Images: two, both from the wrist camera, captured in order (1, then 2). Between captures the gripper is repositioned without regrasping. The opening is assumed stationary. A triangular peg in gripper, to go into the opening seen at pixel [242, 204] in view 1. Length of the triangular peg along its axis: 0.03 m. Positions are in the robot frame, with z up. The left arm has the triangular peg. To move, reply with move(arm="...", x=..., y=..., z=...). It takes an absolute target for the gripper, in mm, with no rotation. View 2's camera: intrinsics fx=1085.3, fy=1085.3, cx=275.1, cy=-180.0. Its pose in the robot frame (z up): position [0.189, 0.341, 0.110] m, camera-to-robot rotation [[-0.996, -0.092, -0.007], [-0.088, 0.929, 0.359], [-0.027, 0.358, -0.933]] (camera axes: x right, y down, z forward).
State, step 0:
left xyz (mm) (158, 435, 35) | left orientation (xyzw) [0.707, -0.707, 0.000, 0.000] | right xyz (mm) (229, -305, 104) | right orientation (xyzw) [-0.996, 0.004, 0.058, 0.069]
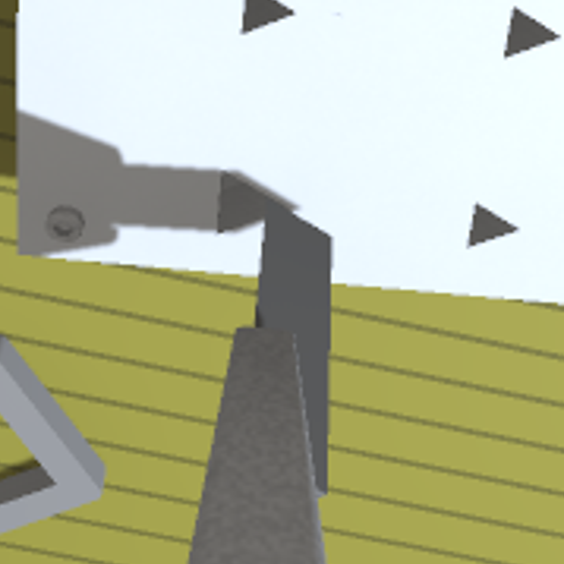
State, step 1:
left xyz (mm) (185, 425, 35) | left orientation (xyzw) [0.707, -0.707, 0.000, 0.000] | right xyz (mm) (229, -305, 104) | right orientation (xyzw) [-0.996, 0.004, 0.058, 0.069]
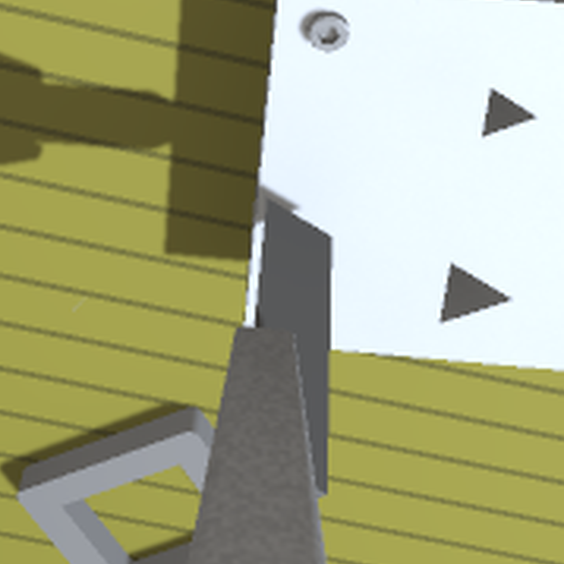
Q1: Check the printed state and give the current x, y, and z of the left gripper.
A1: (185, 425, 35)
